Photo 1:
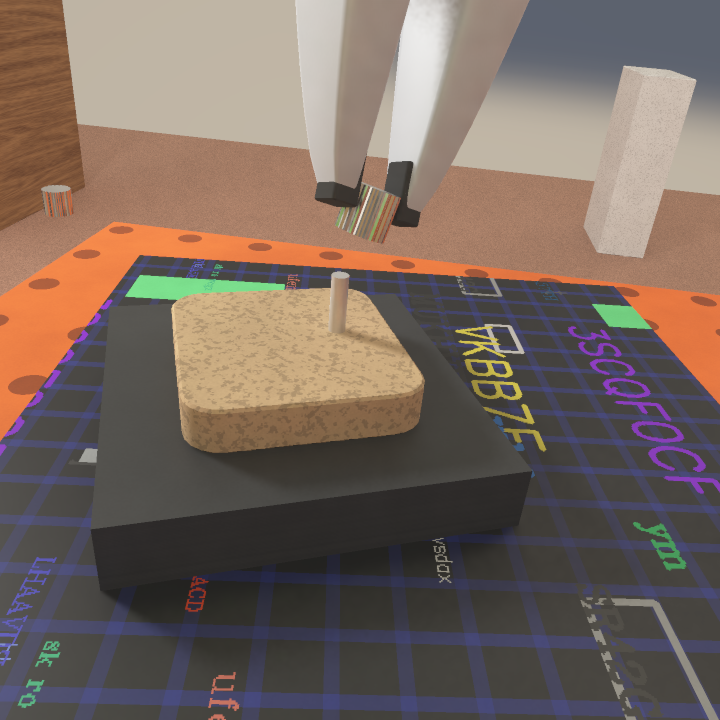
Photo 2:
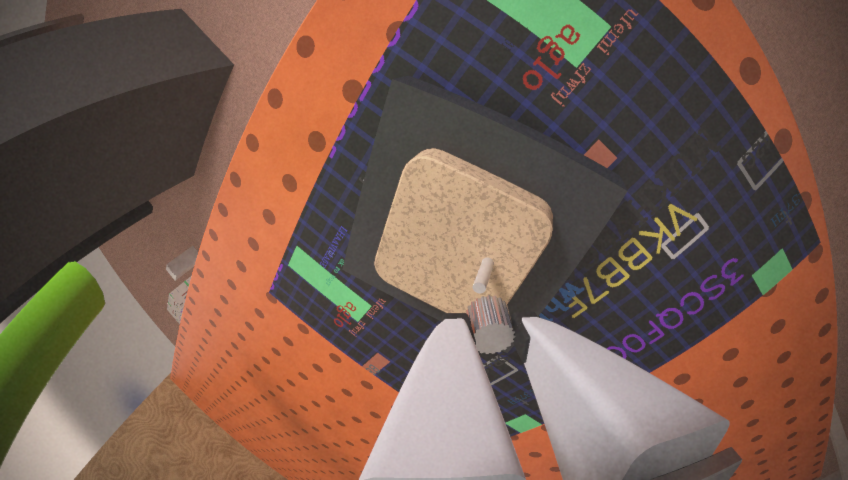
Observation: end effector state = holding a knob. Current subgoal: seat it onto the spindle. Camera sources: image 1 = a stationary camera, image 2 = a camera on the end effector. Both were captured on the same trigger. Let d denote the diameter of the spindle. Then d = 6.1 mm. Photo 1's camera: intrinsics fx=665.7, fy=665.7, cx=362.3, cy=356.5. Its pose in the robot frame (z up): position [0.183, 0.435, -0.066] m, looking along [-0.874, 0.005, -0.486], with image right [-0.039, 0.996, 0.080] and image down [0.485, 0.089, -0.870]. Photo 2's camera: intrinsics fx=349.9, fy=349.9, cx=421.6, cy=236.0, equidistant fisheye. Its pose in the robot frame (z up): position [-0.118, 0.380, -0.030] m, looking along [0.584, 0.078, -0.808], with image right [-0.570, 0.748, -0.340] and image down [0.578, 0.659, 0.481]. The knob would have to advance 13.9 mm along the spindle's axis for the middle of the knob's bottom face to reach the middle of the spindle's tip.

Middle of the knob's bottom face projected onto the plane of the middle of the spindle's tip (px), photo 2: [492, 291]
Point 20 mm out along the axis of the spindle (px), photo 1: [344, 218]
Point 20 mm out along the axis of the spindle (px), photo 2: [468, 317]
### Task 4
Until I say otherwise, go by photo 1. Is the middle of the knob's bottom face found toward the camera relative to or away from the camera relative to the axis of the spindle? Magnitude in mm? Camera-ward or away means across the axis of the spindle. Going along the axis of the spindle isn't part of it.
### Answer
3.6 mm away
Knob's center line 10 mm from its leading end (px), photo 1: [369, 205]
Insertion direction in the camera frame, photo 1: [-0.08, 0.87, 0.49]
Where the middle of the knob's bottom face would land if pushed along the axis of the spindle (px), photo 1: [356, 272]
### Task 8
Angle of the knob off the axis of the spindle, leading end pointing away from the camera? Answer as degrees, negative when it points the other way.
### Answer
-12
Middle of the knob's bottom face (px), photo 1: [359, 233]
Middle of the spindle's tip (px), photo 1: [340, 275]
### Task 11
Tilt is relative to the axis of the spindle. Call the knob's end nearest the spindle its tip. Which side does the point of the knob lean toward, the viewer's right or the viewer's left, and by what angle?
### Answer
The viewer's left, 16°
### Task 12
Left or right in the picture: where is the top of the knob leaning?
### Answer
Right
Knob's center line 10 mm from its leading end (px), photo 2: [490, 328]
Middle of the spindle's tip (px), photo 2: [479, 288]
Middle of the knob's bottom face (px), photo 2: [486, 311]
